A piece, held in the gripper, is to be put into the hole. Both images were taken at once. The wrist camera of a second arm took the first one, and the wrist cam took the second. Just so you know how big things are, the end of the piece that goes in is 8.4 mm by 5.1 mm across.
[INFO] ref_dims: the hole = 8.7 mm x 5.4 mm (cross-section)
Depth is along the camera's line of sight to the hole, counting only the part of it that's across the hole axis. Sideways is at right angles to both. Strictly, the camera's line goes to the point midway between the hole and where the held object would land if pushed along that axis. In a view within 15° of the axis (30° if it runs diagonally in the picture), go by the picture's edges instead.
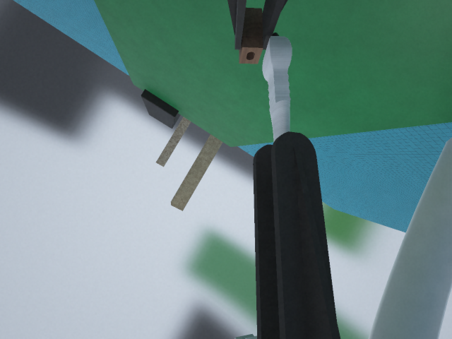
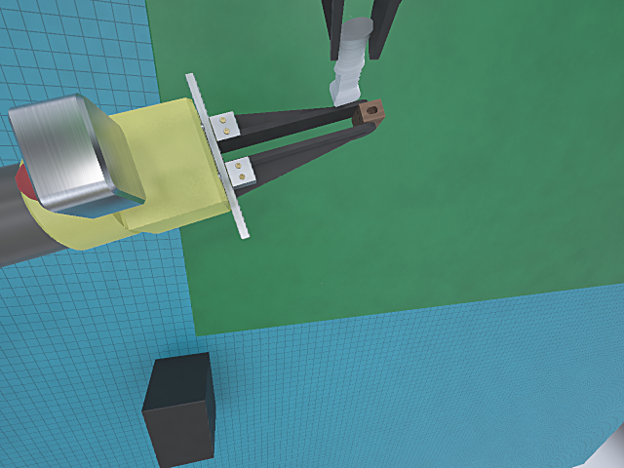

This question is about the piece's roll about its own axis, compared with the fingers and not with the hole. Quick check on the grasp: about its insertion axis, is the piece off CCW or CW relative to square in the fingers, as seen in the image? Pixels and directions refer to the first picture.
CCW
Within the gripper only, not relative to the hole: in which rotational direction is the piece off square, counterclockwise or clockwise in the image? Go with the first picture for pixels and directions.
Counterclockwise
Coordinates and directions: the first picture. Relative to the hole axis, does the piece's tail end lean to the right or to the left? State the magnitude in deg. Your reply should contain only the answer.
Right, 1°
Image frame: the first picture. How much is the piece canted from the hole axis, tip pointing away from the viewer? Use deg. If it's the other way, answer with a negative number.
+6
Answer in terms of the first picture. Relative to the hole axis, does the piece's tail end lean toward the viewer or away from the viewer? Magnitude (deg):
Toward, 6°
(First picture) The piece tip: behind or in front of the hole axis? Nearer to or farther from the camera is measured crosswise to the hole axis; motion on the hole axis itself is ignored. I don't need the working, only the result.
In front
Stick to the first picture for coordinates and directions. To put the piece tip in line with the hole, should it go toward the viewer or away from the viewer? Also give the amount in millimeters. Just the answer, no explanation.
Away, 16.8 mm
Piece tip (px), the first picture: [274, 35]
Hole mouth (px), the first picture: [250, 56]
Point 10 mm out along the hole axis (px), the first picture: [250, 69]
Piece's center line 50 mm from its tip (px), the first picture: [279, 111]
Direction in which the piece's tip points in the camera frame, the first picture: [-0.01, -0.98, 0.21]
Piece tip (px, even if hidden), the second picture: [342, 101]
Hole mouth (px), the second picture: [372, 110]
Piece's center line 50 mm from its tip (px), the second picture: [349, 63]
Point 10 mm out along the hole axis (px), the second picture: [376, 104]
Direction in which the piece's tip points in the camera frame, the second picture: [0.03, -0.02, 1.00]
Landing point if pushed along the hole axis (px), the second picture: [342, 102]
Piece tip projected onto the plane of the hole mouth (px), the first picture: [274, 35]
